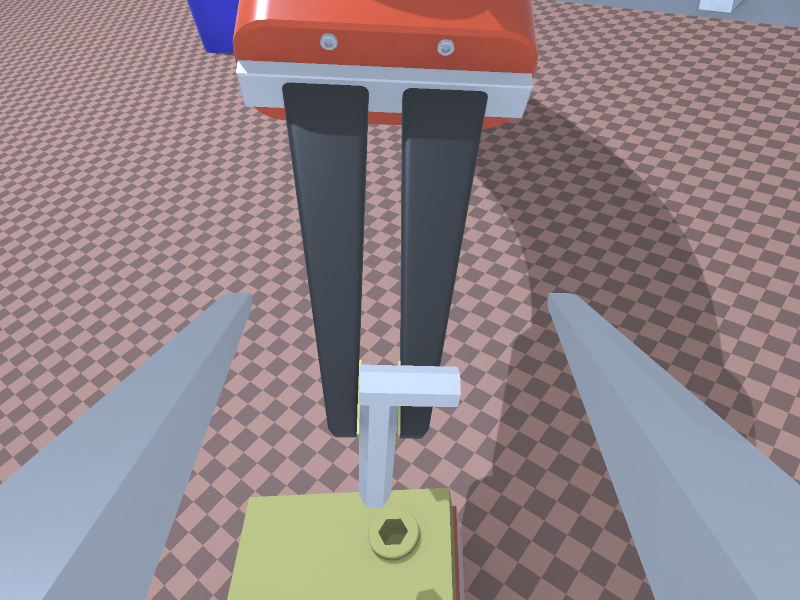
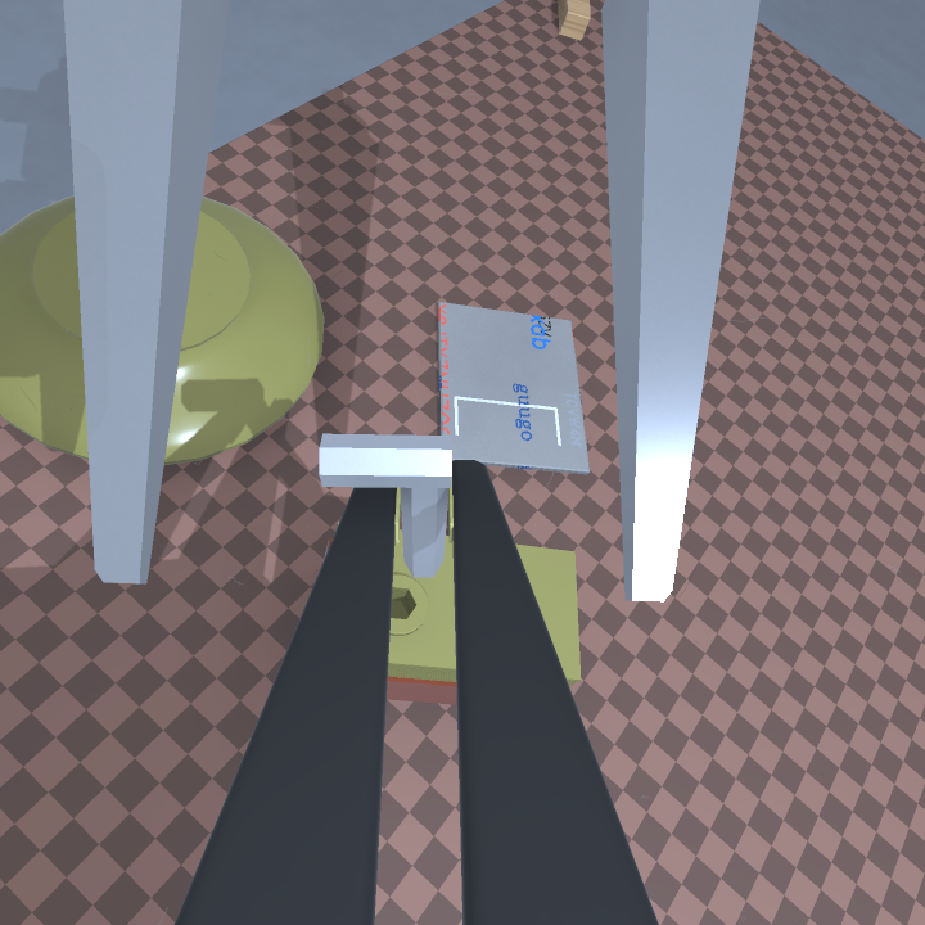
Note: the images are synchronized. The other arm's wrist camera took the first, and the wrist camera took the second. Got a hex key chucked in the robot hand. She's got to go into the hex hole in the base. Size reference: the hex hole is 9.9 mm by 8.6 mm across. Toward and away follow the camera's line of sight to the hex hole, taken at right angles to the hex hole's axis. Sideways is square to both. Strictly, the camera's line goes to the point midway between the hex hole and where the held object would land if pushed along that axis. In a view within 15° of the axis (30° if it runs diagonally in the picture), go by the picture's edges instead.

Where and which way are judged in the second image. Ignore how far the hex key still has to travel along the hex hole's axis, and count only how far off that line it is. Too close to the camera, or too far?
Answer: Too far.
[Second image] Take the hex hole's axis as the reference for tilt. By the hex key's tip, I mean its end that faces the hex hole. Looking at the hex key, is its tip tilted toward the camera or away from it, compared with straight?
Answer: away
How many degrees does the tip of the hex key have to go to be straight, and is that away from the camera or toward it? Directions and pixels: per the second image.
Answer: 6°, toward the camera
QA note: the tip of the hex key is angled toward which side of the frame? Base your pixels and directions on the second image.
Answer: Right
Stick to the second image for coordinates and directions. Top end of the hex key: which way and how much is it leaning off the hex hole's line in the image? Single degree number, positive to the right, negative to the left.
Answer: -10°
